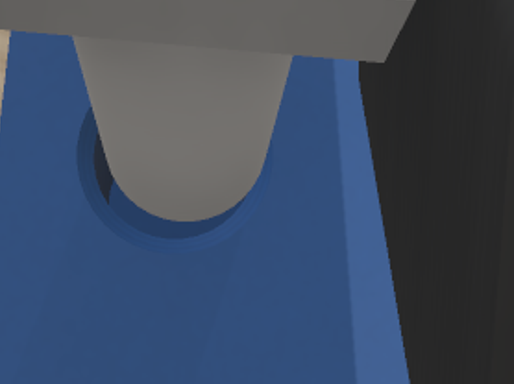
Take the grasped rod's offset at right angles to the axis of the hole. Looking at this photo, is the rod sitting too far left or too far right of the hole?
It's sitting too far right.
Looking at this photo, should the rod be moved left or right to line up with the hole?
It should be moved left.
